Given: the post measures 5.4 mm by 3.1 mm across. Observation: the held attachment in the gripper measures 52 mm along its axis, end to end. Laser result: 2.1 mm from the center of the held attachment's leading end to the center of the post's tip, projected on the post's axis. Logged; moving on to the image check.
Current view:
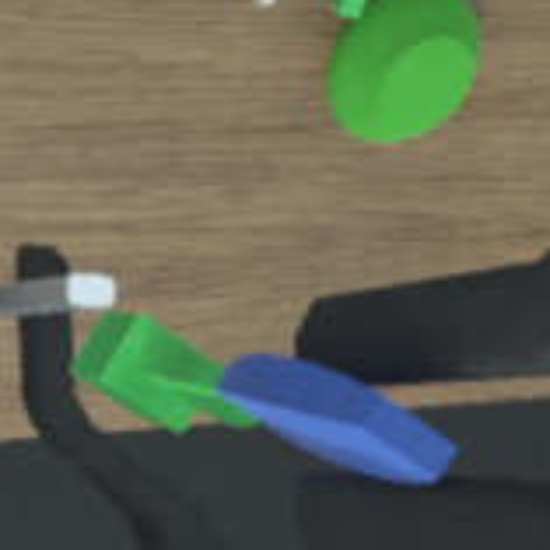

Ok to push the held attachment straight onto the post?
Not yet. Swing the held attachment's tail end 3° up in the image and 16° away from the camera, pivoting on its leading end. Twist it 30° counterclockwise, as seen from its tail end. Shift the held attachment 7.6 mm up in the image and 2.1 mm towards the camera. Then slide it straight on.
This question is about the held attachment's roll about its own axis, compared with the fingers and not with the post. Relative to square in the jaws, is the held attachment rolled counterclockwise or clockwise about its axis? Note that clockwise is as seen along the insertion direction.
Clockwise
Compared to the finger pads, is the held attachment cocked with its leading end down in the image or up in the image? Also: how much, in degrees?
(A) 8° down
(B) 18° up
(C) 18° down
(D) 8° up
D
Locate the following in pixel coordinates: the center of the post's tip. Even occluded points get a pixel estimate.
(91, 290)
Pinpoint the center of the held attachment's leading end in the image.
(124, 364)
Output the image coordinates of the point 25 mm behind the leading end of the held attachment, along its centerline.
(217, 388)
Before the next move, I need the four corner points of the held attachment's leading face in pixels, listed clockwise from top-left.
(104, 308), (180, 359), (142, 419), (66, 370)
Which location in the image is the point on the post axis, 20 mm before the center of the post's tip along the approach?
(215, 274)
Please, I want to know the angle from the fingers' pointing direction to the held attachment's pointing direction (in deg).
18
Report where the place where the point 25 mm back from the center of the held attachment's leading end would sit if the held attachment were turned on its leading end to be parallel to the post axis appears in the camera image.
(295, 363)
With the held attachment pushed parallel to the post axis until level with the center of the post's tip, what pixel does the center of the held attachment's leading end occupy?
(112, 364)
